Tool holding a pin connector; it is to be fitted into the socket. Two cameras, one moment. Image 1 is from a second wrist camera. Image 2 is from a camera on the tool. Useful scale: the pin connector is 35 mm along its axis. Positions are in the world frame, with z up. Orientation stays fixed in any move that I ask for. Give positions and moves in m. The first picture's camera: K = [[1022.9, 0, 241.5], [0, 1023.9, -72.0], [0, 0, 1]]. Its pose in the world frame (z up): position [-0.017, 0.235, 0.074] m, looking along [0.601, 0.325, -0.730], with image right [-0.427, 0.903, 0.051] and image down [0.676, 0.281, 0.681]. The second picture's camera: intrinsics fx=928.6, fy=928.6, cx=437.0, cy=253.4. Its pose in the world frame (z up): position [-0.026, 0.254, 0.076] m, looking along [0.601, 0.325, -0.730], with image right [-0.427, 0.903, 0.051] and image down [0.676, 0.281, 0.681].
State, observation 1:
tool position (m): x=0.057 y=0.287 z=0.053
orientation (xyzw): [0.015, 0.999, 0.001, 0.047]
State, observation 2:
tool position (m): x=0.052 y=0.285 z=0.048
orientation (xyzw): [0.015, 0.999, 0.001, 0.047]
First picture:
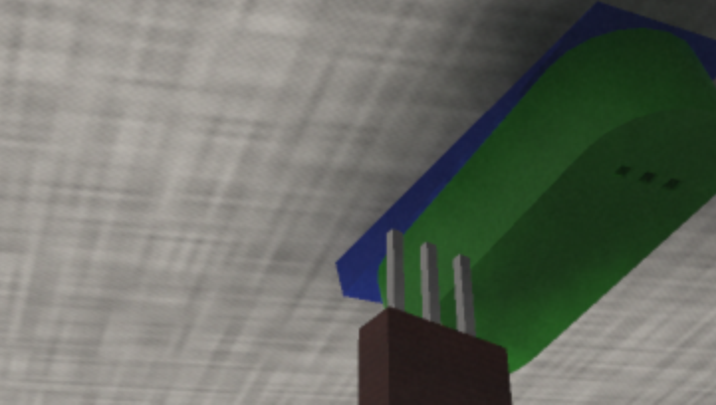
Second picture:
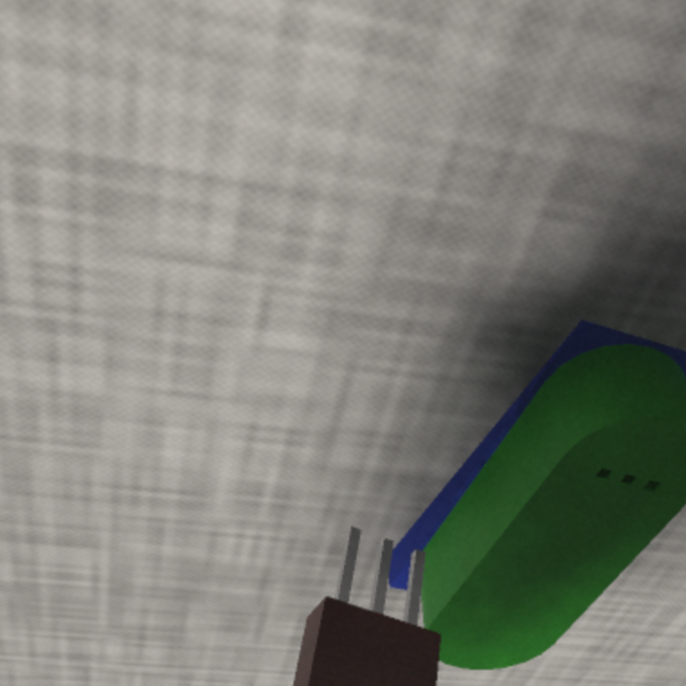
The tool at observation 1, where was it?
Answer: x=0.057 y=0.287 z=0.053
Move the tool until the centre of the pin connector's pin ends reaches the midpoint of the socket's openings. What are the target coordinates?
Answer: x=0.053 y=0.317 z=0.033
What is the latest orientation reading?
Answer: [0.015, 0.999, 0.001, 0.047]
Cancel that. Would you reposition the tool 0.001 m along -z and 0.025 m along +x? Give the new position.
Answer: x=0.077 y=0.285 z=0.047
